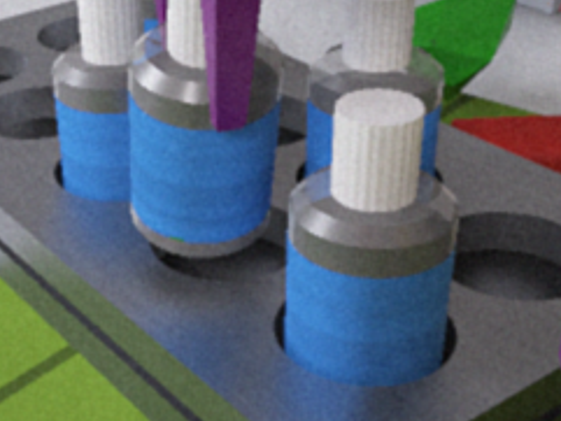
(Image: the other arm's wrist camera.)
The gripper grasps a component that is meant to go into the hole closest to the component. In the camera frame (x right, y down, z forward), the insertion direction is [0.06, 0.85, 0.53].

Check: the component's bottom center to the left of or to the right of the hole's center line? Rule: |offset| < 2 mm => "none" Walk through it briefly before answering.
Bottom at [200, 219], hole at [227, 237]
Gap along the axis ≈ 4.1 mm
Pushed straight in, it lands at [200, 241]
Its miss has a component of 26.6 px to the left
Scale that way ≈ 6.19 px/mm
Offset = 26.6 / 6.19 = 4.3 mm
Final answer: Left
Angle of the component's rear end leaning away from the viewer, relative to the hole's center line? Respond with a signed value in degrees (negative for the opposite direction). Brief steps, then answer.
Bottom at [200, 219]
20 mm back along its center line: [204, 117]
If it were straight, that would be at [196, 105]
The difference has a component of 10.4 px toward the viewer
At about 2.88 px/mm, that's 10.4 / 2.88 = 3.6 mm
Its rear end leans asin(3.6 / 20) = 10° that way, so its bottom points away from the viewer
Final answer: -10
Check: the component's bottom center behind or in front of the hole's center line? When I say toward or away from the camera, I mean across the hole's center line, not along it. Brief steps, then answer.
Bottom at [200, 219], hole at [227, 237]
Gap along the axis ≈ 4.1 mm
Pushed straight in, it lands at [200, 241]
Its miss has a component of 3.6 px toward the viewer
Scale that way ≈ 3.27 px/mm
Offset = 3.6 / 3.27 = 1.1 mm
Final answer: In front
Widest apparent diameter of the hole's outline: 156 px
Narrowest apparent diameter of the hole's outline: 83 px
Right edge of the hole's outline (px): [305, 235]
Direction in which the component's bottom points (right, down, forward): [0.01, 0.74, 0.67]
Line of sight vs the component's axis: 49 deg
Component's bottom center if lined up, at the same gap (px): [227, 215]
